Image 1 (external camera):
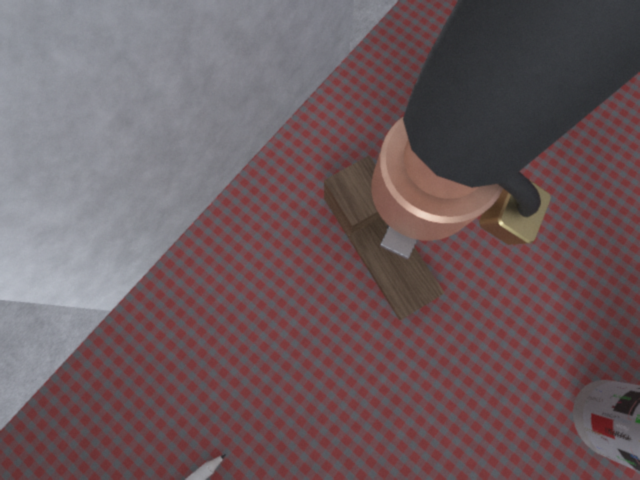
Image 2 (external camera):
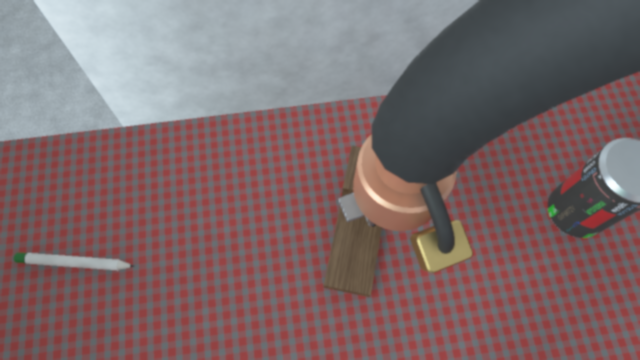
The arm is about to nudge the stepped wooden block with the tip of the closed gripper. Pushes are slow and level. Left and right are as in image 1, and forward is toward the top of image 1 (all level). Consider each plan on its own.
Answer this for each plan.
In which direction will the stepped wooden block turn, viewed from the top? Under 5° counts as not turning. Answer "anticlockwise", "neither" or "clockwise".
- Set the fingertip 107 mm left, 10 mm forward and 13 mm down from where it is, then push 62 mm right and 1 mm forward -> clockwise
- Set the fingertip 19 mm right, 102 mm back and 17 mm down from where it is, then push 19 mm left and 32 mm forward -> neither
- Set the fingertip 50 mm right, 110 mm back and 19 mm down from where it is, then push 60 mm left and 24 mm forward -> clockwise
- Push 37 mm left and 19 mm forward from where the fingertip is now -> anticlockwise
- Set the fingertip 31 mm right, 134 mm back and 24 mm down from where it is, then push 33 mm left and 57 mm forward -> neither
